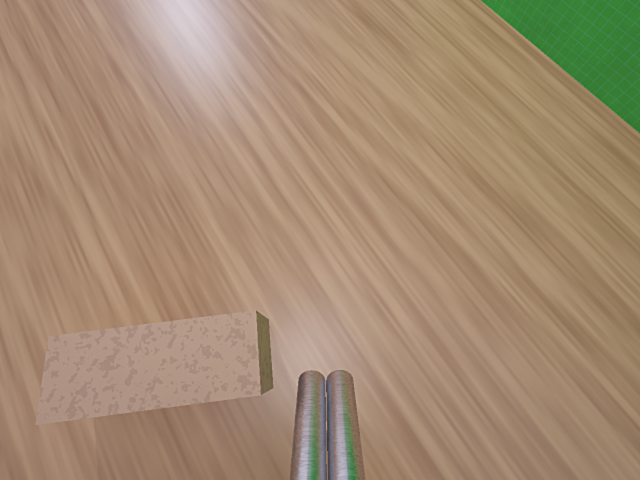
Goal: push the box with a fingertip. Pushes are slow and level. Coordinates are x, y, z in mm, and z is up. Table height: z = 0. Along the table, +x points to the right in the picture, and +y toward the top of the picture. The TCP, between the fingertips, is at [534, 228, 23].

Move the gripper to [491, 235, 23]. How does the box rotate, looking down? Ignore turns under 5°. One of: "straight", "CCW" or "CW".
straight

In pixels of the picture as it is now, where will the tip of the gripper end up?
[207, 361]
